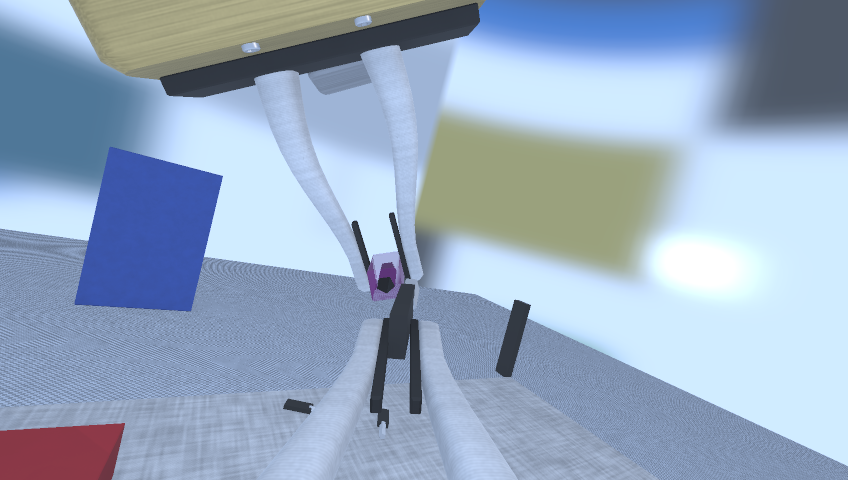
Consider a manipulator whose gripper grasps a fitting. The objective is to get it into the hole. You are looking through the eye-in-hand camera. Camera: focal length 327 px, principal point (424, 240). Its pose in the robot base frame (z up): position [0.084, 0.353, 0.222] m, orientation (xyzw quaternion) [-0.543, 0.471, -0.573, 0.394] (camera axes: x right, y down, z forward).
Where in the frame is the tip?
(411, 285)
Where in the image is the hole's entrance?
(385, 284)
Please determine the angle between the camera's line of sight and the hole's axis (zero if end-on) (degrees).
23°
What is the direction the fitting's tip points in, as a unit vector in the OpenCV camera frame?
[0.04, -0.15, 0.99]
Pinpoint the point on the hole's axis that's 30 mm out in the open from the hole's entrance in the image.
(379, 321)
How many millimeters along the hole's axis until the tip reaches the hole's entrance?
4.9 mm
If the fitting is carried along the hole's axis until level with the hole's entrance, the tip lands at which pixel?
(411, 281)
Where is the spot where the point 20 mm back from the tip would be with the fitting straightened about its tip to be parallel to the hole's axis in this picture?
(411, 309)
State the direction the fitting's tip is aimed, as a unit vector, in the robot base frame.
[0.99, -0.11, 0.12]
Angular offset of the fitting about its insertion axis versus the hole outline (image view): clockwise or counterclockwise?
clockwise
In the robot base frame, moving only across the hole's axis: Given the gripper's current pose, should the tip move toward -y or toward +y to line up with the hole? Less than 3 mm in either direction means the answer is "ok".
+y
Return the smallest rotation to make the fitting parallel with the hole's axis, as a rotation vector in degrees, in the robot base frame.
[-1, -5, 6]
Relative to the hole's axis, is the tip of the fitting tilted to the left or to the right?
Right
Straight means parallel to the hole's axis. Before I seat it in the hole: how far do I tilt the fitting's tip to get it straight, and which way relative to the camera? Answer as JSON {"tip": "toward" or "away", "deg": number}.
{"tip": "toward", "deg": 6}
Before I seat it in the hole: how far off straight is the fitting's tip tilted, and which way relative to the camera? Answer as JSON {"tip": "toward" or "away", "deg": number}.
{"tip": "away", "deg": 6}
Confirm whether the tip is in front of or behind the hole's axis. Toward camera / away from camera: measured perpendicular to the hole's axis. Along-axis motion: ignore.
In front
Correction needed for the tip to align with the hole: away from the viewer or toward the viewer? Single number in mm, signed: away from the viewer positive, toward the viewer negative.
2.5
